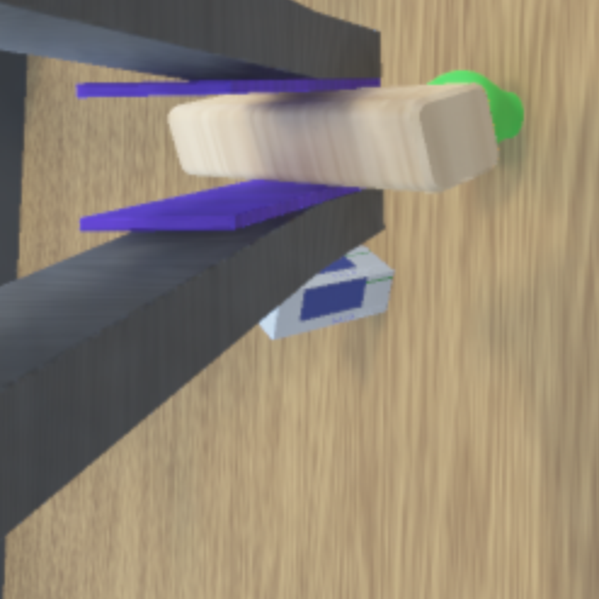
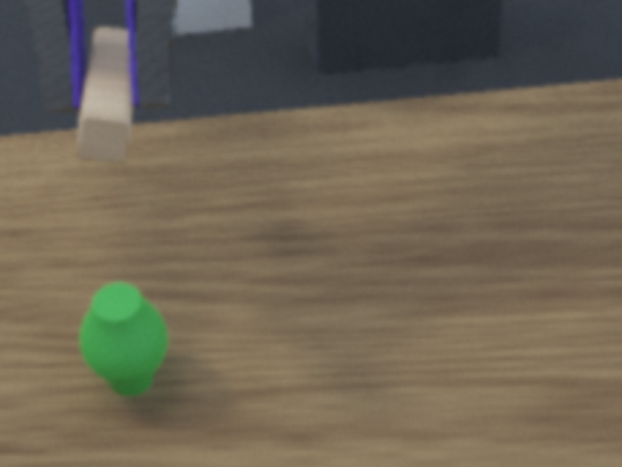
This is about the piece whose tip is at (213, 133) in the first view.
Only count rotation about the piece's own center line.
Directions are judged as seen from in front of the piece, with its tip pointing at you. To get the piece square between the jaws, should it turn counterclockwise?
yes

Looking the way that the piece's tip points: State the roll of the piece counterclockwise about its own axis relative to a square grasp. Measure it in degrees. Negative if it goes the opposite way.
+11.9

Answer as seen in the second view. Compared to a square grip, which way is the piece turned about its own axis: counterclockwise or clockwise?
clockwise

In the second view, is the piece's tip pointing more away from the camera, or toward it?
toward

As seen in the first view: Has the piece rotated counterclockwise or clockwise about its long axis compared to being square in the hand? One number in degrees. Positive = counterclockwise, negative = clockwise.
+11.9
